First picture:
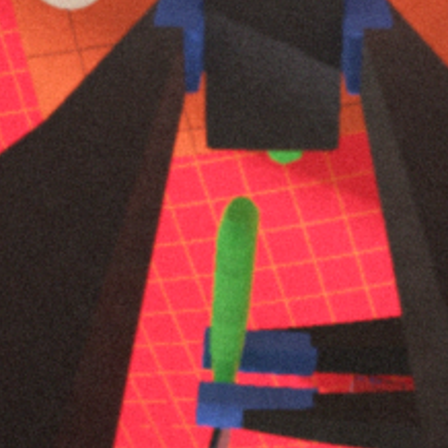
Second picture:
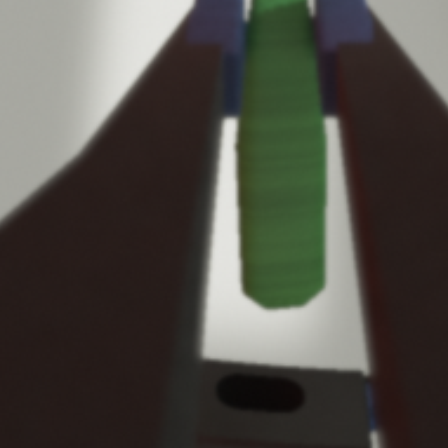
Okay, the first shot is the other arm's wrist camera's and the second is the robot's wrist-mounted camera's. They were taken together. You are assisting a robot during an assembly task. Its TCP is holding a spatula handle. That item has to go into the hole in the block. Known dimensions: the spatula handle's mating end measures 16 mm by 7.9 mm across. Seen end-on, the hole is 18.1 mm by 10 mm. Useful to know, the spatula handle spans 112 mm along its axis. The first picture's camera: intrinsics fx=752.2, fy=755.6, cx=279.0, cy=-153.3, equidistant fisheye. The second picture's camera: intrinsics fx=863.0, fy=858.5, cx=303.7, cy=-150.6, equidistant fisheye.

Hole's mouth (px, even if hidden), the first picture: (261, 105)
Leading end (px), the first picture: (240, 209)
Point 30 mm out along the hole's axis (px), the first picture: (261, 230)
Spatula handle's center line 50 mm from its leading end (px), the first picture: (227, 357)
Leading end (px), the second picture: (283, 301)
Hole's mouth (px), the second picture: (260, 393)
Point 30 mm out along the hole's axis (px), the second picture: (279, 294)
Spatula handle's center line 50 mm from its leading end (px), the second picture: (280, 69)
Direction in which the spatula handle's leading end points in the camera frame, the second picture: [0.00, 0.98, 0.18]
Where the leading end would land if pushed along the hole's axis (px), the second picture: (268, 377)
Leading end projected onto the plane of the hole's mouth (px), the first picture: (239, 107)
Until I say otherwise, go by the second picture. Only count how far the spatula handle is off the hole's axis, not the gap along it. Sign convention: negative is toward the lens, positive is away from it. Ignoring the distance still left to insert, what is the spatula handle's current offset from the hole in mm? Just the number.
4.6
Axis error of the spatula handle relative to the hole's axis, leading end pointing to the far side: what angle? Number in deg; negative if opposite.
-3.5
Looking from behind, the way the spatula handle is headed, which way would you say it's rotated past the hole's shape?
Counterclockwise.
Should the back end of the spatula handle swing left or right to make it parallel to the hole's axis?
Right
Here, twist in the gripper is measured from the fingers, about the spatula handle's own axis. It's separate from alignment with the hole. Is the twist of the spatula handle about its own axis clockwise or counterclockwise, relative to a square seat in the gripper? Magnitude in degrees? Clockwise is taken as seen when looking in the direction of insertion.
Counterclockwise, 7.5°
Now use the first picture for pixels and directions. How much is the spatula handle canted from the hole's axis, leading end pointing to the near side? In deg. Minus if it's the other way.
8.3
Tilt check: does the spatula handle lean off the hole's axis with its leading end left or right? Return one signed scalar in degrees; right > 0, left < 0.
4.3
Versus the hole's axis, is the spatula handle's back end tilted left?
Yes
